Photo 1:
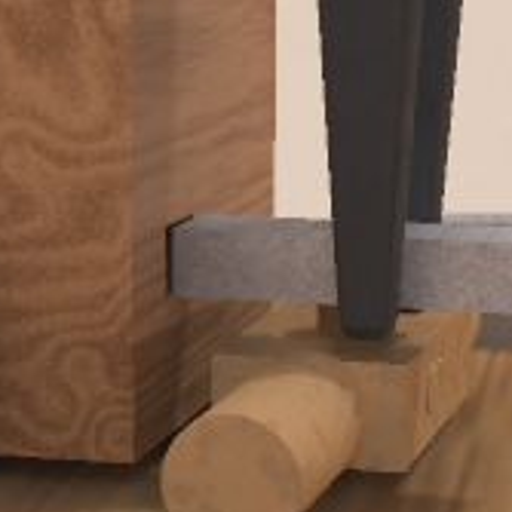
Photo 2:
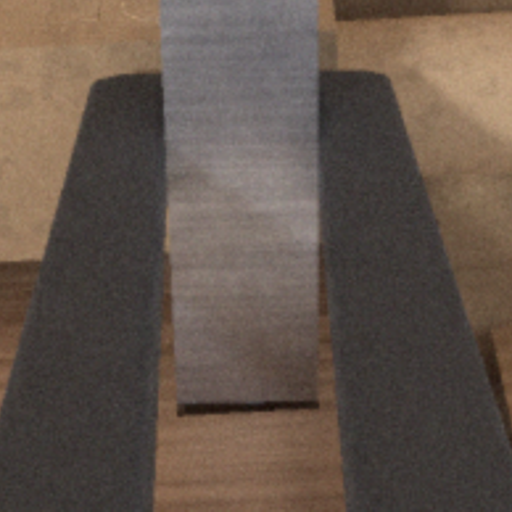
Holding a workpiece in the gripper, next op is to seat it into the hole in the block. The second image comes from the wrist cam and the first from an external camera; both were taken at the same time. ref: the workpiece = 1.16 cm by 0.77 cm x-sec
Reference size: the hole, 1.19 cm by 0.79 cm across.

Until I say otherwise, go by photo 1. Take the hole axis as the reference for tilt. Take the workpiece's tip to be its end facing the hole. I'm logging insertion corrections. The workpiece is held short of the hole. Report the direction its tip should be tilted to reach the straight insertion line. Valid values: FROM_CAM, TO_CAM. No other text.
TO_CAM
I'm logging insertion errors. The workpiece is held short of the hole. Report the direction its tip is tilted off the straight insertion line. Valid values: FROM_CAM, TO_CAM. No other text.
FROM_CAM
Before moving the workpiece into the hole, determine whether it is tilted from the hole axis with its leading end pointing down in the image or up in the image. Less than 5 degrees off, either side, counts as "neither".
neither
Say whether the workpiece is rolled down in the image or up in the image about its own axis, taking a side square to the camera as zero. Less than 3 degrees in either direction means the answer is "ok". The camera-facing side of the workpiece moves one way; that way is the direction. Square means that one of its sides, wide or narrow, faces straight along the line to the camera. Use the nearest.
Down
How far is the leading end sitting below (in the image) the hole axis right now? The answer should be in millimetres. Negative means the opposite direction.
0.0
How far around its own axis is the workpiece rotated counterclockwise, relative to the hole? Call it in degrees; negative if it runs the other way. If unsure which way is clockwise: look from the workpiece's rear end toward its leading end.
0
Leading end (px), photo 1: (183, 254)
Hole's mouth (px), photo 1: (179, 254)
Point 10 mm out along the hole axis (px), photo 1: (265, 257)
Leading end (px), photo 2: (246, 375)
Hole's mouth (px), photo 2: (247, 378)
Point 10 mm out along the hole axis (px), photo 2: (239, 285)
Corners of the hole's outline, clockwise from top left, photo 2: (178, 350), (313, 342), (319, 408), (176, 416)
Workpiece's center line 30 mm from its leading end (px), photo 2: (240, 74)
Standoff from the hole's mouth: 0.4 mm
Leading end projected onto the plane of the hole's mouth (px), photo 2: (247, 378)
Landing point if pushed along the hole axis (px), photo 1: (179, 254)
